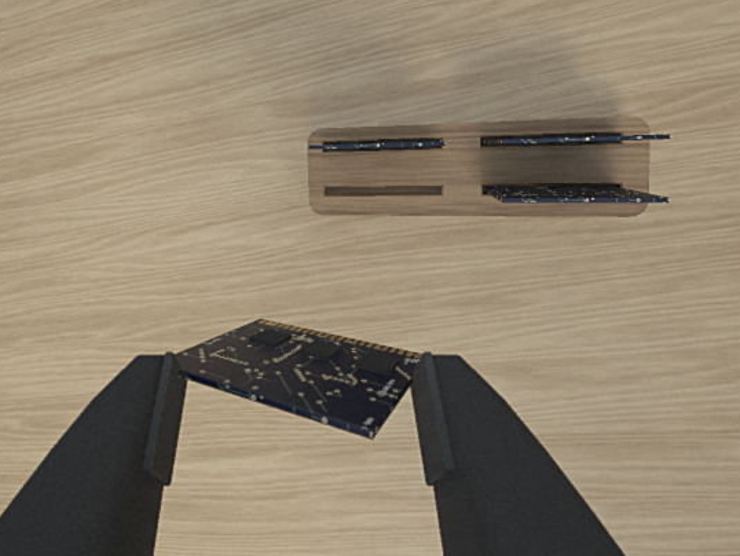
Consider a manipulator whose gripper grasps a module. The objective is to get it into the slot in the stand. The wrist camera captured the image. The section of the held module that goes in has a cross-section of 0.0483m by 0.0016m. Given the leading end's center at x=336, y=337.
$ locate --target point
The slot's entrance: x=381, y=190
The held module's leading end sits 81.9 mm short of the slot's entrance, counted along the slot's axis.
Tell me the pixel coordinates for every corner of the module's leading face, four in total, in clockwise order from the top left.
x=262, y=318, x=426, y=354, x=426, y=360, x=261, y=324
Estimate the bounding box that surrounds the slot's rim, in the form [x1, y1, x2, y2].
[324, 185, 441, 195]
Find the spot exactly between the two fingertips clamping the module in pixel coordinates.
x=298, y=366
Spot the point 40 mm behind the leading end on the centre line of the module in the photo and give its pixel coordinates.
x=252, y=393
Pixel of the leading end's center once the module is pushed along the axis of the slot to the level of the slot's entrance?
x=364, y=260
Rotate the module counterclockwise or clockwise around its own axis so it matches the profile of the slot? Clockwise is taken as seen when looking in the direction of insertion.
Counterclockwise
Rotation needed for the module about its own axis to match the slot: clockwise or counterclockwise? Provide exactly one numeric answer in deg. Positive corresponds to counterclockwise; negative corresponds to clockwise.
2.5
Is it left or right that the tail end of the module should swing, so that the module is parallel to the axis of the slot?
Right
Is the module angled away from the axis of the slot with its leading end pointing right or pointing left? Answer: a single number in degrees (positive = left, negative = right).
-14.8
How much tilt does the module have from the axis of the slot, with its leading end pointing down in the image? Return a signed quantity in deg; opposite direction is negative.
6.8
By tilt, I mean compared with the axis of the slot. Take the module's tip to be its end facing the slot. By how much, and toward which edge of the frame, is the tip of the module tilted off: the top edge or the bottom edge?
6.8° toward the bottom edge
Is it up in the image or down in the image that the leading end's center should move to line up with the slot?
Up
